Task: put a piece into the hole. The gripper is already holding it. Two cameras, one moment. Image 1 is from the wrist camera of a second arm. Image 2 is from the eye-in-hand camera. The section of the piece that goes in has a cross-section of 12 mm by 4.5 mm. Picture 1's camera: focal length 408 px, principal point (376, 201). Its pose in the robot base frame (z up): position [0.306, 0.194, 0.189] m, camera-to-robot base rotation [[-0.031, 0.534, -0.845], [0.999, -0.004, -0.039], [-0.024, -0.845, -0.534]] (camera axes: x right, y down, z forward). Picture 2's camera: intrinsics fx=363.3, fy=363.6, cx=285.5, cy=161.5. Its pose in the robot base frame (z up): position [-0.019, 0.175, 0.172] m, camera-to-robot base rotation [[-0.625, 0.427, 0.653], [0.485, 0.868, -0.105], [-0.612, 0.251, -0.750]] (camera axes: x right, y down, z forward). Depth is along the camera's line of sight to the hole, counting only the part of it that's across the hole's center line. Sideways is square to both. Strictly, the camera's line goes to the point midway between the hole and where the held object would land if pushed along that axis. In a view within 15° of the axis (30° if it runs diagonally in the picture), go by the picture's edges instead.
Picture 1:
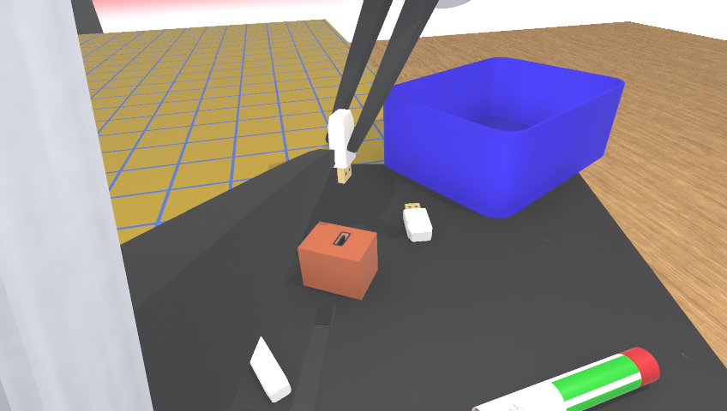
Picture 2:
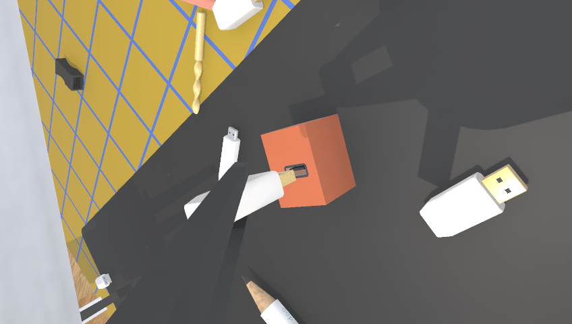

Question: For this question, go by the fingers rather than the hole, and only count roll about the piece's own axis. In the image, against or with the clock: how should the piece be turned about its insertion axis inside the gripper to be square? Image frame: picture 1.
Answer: with the clock
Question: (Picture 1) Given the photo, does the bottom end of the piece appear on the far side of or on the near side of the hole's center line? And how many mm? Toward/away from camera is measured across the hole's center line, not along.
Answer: far side, 20 mm
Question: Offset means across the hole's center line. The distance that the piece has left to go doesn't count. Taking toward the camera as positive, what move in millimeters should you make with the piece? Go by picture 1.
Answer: 20 mm
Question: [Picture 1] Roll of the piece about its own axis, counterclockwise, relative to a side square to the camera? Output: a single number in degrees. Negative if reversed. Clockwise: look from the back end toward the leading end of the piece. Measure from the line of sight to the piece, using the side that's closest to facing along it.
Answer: -25
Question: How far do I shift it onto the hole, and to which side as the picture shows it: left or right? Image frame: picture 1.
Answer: 5 mm to the left
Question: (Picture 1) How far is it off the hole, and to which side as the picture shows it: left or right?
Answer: 5 mm to the right
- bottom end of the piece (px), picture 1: (345, 178)
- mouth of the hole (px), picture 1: (341, 238)
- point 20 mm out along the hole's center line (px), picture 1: (339, 212)
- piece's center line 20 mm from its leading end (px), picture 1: (342, 150)
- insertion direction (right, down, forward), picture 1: [0.02, 0.85, 0.53]
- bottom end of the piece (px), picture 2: (284, 176)
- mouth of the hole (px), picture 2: (296, 171)
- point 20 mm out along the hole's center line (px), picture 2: (270, 183)
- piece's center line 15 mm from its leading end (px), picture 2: (259, 188)
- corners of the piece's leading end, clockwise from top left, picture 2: (271, 173), (293, 169), (296, 180), (274, 183)
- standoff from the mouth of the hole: 32 mm
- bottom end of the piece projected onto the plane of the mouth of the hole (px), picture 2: (325, 157)
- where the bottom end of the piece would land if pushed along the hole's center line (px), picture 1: (348, 220)
